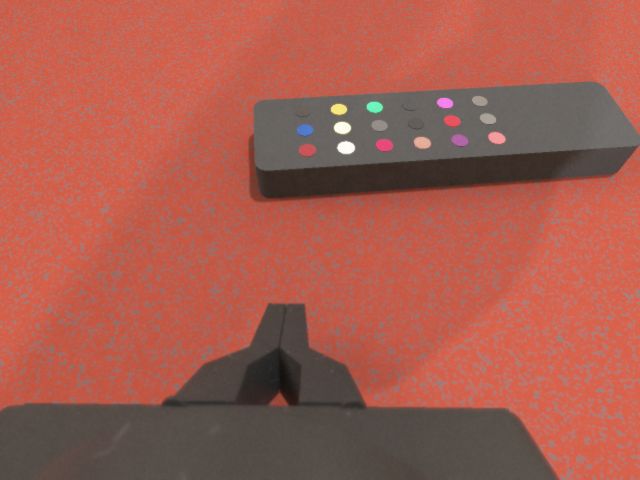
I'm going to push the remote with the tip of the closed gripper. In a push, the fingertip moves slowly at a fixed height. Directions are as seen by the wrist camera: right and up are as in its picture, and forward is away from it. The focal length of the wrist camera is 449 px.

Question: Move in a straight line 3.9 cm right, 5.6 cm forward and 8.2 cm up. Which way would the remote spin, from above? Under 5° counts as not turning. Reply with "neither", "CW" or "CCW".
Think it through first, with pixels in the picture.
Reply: The push goes from (286, 323) to (382, 119).
In the picture, it goes mostly up.
The center of mass is at (438, 137). Projected to the push's height, it's at (440, 130).
The push's line passes left of the center of mass.
Pushing up, left of the center of mass, turns it clockwise.
Answer: CW
